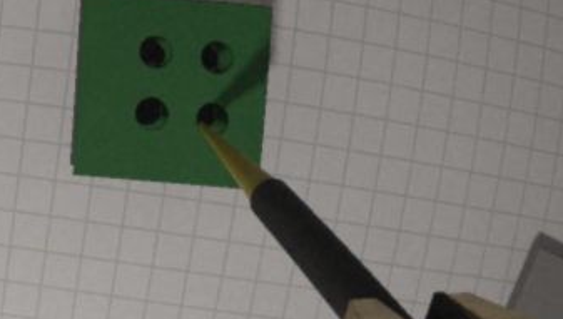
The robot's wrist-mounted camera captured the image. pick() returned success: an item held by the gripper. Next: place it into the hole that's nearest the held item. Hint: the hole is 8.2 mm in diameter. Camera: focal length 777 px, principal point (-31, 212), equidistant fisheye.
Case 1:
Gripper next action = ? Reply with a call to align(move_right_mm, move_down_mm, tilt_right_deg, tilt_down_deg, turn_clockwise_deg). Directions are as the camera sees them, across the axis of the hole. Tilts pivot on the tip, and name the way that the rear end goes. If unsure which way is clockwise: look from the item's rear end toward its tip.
align(3.0, -1.4, -13, -16, 0)
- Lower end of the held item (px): (201, 124)
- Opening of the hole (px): (212, 119)
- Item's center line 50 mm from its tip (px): (288, 219)
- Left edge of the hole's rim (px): (196, 118)
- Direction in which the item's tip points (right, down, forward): [-0.07, -0.44, 0.89]
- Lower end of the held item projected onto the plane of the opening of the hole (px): (200, 124)
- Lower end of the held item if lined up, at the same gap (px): (213, 119)
